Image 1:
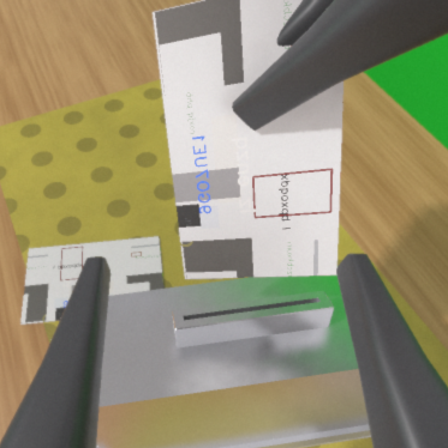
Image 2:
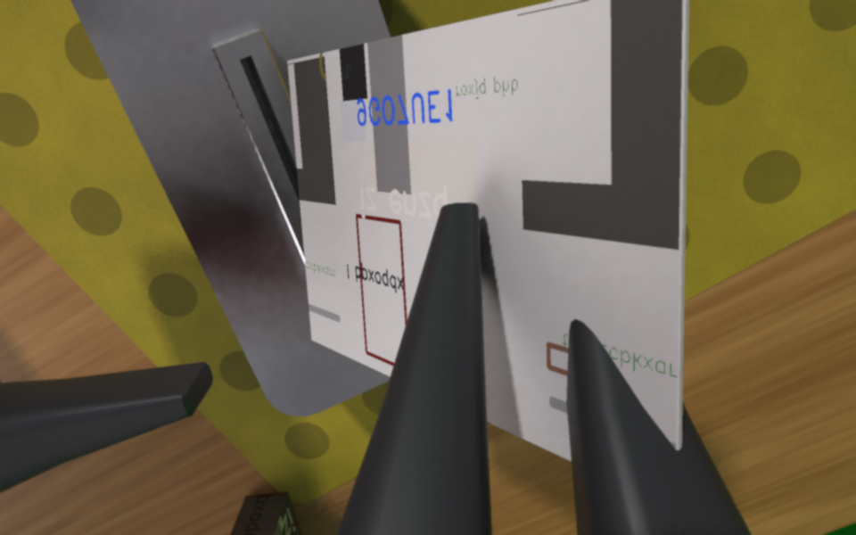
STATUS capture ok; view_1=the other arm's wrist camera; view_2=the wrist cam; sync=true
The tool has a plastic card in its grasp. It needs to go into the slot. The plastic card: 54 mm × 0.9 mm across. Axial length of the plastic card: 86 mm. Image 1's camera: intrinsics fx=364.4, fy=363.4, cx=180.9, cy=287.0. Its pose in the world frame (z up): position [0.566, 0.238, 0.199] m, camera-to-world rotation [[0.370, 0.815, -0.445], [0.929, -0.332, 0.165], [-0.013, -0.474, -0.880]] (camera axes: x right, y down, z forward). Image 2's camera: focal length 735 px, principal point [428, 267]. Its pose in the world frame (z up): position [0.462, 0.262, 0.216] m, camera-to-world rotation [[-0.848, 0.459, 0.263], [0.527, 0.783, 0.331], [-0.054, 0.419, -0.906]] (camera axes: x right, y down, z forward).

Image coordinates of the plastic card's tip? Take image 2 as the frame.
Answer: [301, 205]
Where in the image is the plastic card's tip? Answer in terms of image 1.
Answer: [256, 277]
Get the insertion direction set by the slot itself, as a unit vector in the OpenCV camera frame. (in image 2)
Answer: [-0.28, -0.30, 0.91]
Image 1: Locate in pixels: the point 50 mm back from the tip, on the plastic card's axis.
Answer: [249, 129]
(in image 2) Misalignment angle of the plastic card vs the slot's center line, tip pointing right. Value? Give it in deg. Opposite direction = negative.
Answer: -19
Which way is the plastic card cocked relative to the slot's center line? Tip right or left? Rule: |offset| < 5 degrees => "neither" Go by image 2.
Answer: Left
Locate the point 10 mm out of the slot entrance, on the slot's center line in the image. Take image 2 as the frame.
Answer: [303, 193]
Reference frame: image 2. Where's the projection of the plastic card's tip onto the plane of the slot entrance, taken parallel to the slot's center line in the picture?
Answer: [291, 186]
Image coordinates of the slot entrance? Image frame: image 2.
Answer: [297, 183]
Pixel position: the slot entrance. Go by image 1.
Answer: [252, 308]
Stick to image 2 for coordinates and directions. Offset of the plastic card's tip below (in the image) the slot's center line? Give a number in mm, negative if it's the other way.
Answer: 0.6
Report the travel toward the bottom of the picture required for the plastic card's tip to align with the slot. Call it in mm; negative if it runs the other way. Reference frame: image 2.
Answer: -0.6
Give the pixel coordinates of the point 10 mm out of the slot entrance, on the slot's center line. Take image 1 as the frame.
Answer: [253, 290]
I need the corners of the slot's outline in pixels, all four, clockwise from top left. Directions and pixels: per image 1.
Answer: [183, 315], [318, 297], [320, 301], [183, 320]
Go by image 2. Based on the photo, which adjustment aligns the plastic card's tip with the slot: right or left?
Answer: Right
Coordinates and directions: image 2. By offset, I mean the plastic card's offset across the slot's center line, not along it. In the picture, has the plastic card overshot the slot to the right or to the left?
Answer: It has overshot to the left.
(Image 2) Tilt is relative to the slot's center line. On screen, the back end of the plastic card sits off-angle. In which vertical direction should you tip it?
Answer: Down
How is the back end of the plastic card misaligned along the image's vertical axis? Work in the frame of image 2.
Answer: Tilted up
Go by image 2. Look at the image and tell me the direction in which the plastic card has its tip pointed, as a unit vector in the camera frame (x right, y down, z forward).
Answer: [-0.58, -0.13, 0.81]
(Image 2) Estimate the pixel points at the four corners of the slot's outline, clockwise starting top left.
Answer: [239, 59], [251, 55], [348, 291], [338, 296]
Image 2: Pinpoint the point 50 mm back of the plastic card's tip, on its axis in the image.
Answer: [460, 228]
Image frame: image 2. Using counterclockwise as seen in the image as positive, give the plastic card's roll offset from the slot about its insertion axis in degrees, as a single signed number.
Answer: -19
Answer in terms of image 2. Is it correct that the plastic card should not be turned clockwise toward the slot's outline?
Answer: Yes
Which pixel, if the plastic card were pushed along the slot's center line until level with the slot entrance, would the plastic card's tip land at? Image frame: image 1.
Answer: [253, 311]
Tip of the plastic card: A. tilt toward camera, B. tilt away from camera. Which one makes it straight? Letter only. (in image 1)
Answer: B
